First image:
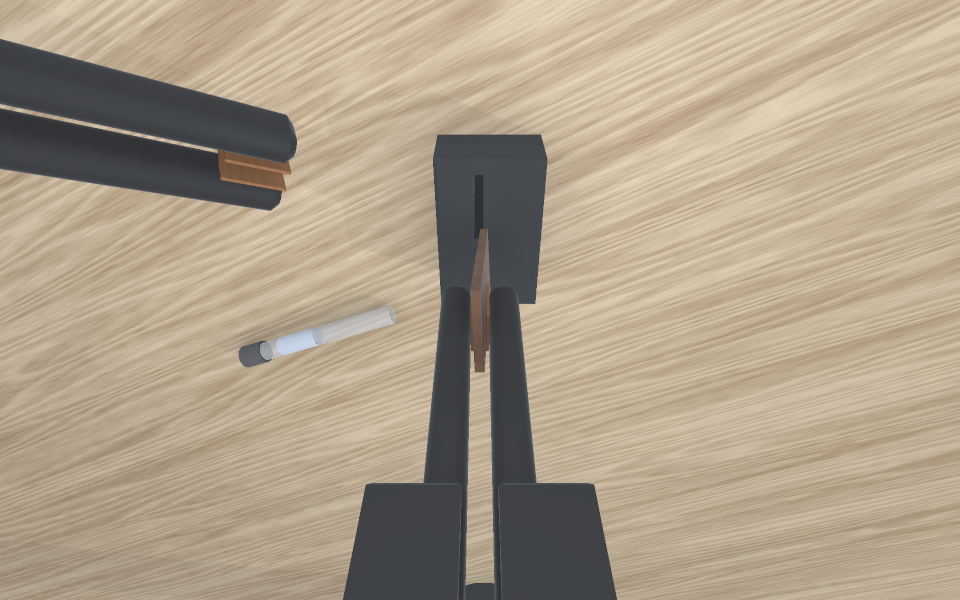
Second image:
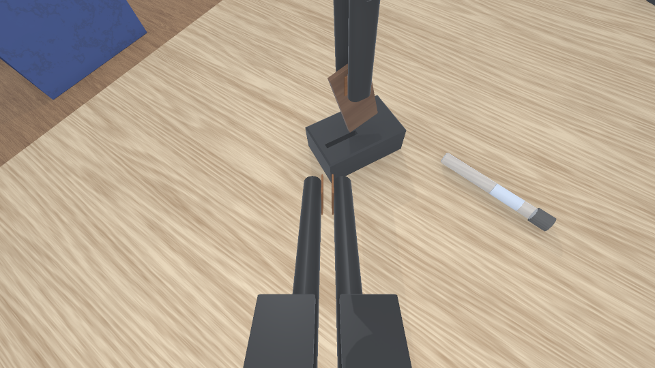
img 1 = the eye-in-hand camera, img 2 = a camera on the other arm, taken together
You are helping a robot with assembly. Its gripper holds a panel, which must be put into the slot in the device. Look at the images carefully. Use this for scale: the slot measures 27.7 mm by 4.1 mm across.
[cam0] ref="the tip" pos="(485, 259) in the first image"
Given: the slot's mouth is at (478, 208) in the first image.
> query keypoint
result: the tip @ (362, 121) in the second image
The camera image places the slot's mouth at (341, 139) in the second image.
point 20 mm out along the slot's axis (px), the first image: (478, 233)
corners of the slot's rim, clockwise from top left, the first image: (473, 175), (484, 175), (483, 238), (474, 238)
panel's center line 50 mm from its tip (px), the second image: (352, 83)
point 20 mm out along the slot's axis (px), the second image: (341, 123)
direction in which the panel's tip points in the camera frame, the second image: [0.24, 0.30, 0.92]
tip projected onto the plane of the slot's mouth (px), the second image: (362, 126)
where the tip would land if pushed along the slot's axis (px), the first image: (485, 252)

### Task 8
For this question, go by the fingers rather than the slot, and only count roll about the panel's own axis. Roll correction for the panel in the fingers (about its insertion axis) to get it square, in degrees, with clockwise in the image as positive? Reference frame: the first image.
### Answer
3°

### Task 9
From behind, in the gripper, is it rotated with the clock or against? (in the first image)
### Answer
against

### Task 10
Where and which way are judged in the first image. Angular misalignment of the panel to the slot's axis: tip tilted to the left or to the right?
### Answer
right

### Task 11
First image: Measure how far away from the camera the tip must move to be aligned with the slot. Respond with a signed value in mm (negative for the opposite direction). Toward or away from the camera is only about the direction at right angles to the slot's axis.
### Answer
-21

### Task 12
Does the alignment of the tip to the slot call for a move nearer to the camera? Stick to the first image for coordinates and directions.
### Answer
yes

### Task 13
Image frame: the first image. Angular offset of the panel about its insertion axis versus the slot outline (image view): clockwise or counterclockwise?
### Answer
counterclockwise

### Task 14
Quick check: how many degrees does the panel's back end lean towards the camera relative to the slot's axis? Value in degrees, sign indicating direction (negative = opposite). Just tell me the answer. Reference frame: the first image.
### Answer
14

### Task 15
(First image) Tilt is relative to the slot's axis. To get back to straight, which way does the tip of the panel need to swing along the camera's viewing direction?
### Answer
Toward the camera

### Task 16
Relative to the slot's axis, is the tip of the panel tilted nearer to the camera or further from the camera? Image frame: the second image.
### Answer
further

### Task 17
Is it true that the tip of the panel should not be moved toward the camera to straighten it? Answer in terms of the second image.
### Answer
No
